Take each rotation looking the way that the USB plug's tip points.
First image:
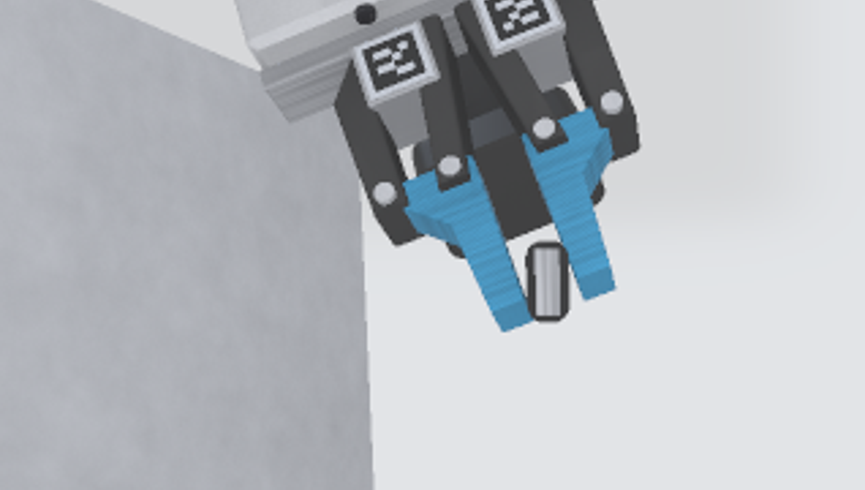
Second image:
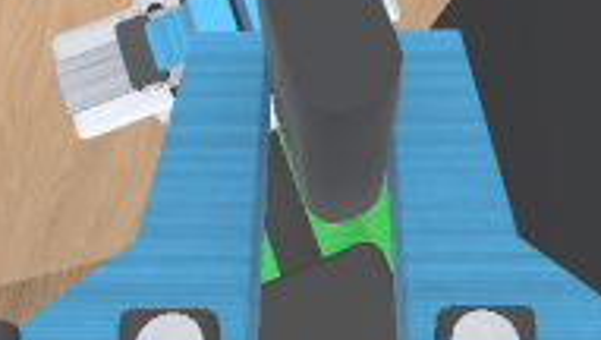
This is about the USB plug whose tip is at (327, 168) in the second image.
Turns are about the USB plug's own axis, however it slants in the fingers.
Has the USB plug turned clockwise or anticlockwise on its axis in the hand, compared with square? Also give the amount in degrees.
19° anticlockwise

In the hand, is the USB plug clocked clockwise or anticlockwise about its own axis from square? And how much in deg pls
19° anticlockwise
